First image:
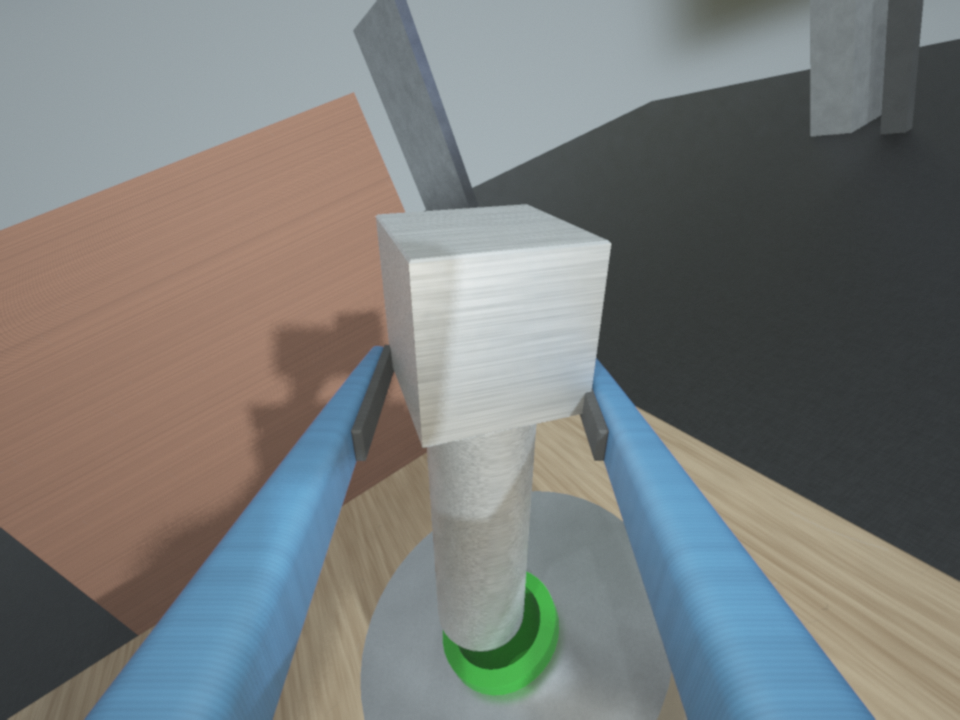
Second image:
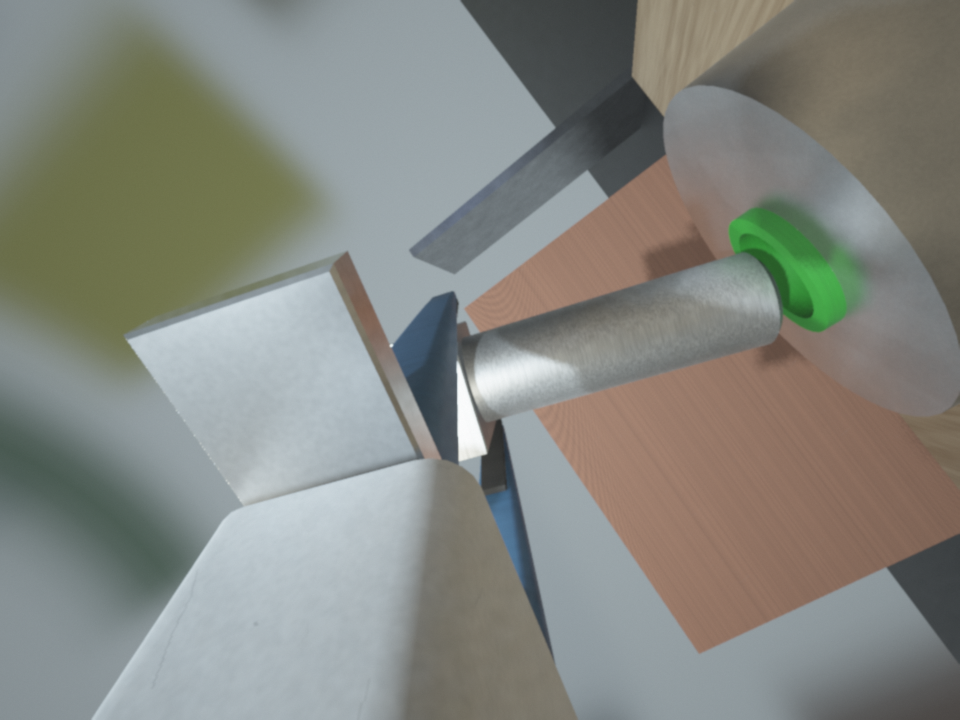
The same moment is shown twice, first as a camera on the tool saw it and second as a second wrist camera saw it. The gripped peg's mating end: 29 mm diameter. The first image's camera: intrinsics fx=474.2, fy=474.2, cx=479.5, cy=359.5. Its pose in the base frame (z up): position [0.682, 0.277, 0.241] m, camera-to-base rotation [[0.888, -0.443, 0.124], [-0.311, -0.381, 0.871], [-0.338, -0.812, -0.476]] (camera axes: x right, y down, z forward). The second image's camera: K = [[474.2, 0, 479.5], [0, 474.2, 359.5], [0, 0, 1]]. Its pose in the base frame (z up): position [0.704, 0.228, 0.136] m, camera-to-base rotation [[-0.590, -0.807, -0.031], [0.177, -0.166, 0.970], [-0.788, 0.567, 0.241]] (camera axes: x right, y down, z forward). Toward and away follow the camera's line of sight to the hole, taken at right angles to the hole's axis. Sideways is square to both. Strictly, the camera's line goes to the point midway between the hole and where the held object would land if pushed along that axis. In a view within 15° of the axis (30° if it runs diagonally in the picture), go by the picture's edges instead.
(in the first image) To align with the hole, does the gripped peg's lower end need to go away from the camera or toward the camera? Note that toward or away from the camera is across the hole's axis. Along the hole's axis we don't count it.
toward

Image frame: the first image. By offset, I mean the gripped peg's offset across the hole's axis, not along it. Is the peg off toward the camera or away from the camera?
away from the camera

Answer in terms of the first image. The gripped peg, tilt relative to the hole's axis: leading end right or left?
left

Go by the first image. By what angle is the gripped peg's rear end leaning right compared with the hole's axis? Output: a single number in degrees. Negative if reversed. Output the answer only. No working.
18
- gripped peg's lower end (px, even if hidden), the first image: [480, 611]
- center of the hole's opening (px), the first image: [497, 621]
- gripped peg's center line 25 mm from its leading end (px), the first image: [480, 562]
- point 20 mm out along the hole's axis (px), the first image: [477, 587]
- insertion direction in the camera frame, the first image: [0.34, 0.81, 0.48]
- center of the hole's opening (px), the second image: [774, 276]
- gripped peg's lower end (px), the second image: [759, 297]
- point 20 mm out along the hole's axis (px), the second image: [712, 315]
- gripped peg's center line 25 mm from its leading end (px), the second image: [676, 321]
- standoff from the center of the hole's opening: 5.9 mm
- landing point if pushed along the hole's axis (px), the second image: [777, 285]
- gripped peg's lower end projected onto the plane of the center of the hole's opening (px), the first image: [486, 620]

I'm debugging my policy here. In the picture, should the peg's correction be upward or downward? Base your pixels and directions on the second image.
Upward
